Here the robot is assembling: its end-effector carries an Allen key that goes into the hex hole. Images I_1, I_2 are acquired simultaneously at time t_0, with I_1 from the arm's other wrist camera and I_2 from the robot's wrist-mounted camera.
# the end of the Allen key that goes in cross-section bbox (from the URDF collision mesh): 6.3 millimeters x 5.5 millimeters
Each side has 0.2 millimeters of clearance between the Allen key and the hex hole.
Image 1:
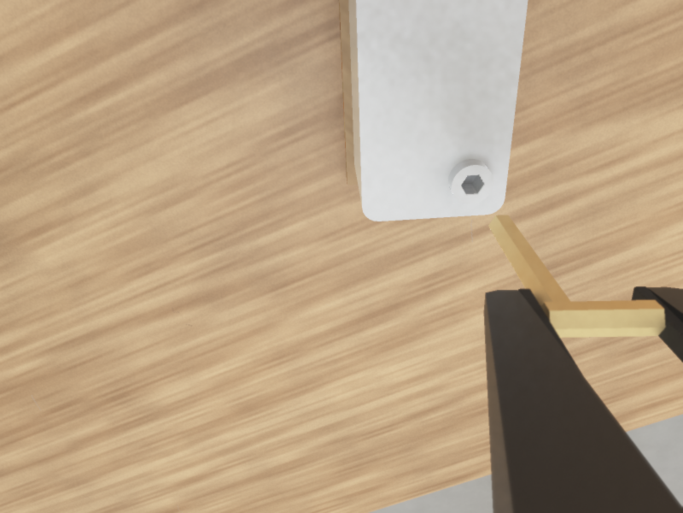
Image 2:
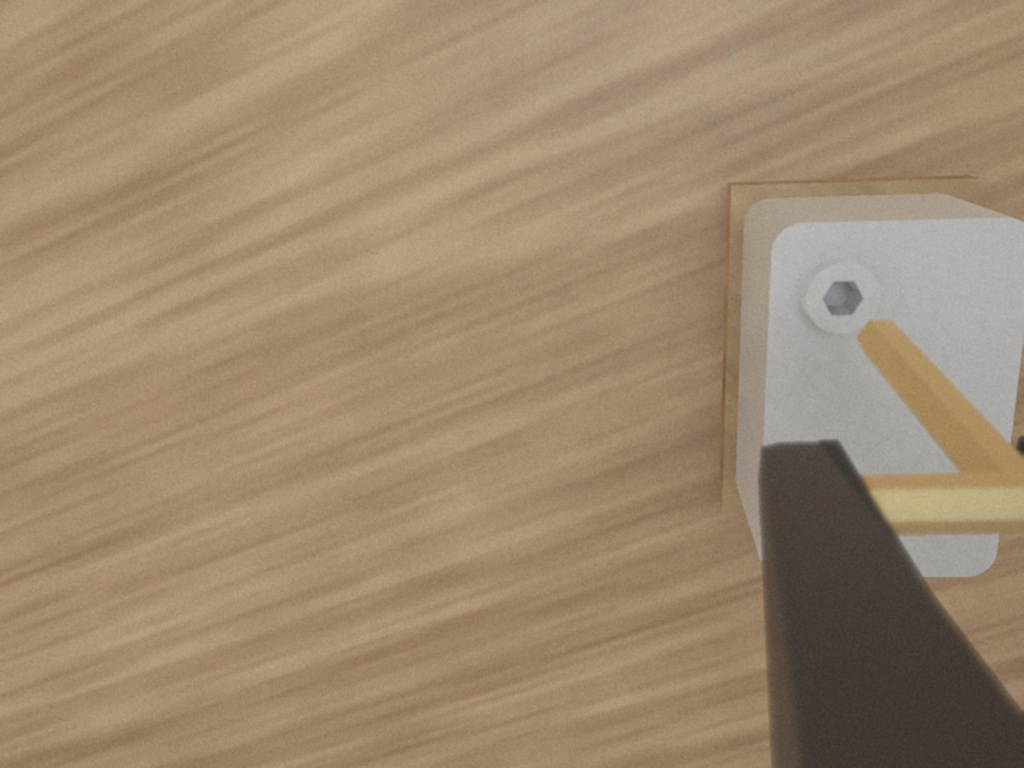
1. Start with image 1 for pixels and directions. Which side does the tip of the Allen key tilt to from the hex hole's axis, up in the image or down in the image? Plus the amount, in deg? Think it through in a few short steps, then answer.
Tip at [500, 224]
30 mm back along its center line: [535, 277]
If it were straight, that would be at [542, 292]
The difference has a component of 14.3 px up in the image
At about 4.14 px/mm, that's 14.3 / 4.14 = 3.5 mm
Its rear end leans asin(3.5 / 30) = 7° that way, so its tip points down in the image
=> down, 7°

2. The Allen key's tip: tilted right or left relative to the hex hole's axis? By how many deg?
right, 4°

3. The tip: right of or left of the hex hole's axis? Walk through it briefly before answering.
Tip at [500, 224], hex hole at [472, 185]
Gap along the axis ≈ 25.0 mm
Pushed straight in, it lands at [475, 184]
Its miss has a component of 2.9 px right
Scale that way ≈ 3.39 px/mm
Offset = 2.9 / 3.39 = 0.9 mm
=> right

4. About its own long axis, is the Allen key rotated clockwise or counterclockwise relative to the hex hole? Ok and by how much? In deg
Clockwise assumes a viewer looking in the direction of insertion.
clockwise, 1°

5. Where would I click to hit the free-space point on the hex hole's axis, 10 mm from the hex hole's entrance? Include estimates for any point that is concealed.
[481, 199]

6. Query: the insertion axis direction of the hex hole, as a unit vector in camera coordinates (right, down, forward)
[-0.05, -0.51, 0.86]

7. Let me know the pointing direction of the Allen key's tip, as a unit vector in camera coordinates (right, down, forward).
[0.02, -0.41, 0.91]

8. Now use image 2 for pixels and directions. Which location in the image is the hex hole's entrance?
[843, 298]

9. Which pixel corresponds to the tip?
[877, 336]

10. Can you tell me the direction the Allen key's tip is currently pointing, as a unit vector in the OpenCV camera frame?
[0.02, -0.41, 0.91]

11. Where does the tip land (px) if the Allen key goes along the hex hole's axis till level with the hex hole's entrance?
[838, 298]

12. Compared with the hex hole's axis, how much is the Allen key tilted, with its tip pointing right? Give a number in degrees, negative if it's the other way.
-4

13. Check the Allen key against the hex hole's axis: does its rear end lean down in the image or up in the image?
down

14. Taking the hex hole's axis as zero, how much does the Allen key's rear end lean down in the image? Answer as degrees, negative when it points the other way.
+7
